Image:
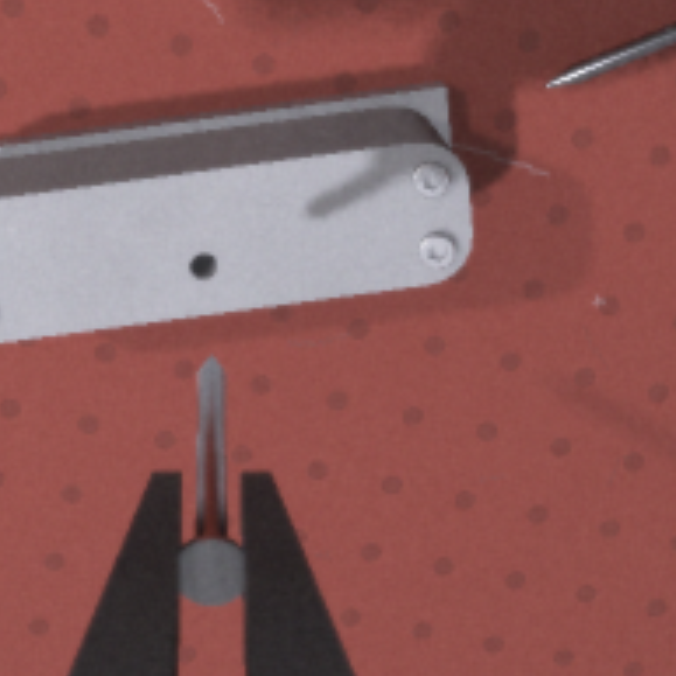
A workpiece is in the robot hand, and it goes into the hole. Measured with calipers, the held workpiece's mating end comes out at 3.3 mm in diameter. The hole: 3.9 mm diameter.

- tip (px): x=211, y=357
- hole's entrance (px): x=204, y=266
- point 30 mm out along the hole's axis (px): x=215, y=351
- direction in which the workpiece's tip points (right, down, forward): [0.00, -0.31, 0.95]
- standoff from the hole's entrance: 31 mm
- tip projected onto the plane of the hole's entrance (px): x=200, y=269
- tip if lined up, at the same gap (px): x=216, y=354
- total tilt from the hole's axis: 3°
